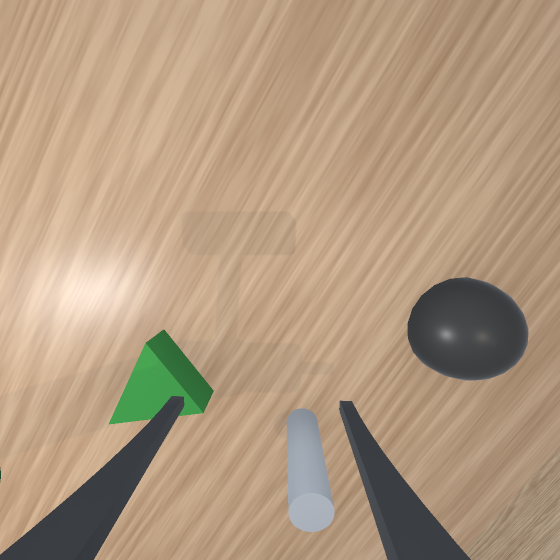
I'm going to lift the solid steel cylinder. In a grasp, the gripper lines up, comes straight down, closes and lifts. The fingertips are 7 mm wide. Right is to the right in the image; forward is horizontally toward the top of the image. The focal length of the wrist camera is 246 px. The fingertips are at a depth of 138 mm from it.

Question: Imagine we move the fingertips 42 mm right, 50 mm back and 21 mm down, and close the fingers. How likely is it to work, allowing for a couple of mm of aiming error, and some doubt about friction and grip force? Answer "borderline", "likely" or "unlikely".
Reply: likely

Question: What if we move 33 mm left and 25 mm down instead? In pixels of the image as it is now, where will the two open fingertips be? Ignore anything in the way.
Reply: (150, 375) and (281, 379)

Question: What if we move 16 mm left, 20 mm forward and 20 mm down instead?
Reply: (168, 350) and (307, 354)

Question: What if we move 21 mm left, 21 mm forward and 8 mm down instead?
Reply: (151, 358) and (301, 362)

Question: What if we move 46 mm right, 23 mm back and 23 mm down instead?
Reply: (268, 410) and (399, 414)

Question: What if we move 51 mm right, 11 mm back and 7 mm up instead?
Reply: (275, 427) and (437, 432)

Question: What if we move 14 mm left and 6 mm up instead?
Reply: (154, 407) and (316, 411)

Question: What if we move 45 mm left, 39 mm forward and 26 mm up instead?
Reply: (52, 356) and (252, 362)

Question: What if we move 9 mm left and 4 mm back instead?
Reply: (168, 407) and (322, 412)
